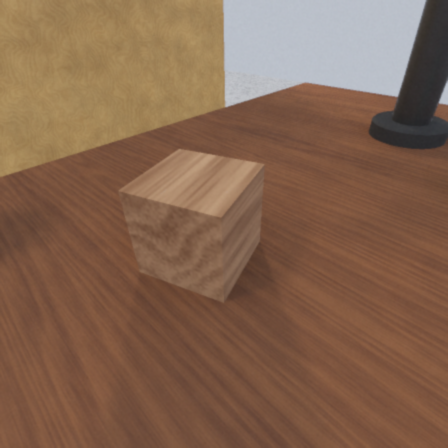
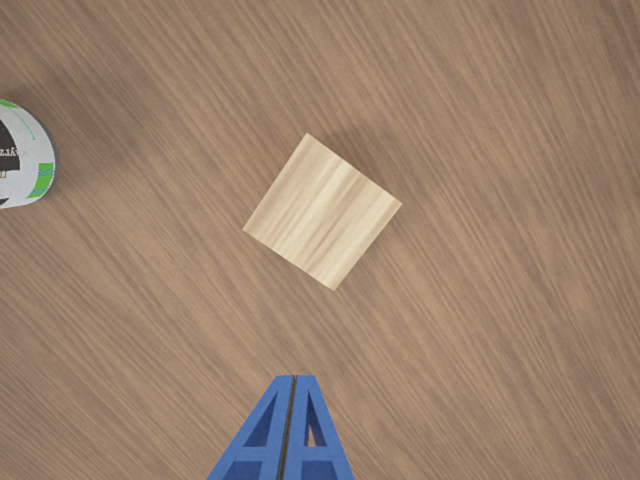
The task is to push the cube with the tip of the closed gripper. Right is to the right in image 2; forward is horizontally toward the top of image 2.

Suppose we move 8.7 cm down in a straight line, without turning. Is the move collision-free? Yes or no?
Yes
